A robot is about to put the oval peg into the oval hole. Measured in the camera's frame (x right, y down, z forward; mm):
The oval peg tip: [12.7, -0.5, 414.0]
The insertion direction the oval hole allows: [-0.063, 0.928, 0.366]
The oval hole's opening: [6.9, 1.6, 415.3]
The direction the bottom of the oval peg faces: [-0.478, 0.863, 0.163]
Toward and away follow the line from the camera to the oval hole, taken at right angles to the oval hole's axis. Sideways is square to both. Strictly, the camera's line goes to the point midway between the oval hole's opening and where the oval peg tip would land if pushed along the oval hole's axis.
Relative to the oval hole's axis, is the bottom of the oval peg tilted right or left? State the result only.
left
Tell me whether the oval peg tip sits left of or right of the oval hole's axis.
right
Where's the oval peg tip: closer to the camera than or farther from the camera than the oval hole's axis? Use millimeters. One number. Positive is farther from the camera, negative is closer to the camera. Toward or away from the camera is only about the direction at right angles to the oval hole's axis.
-0.1
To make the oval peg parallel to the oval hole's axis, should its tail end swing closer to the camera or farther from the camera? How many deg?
12° closer
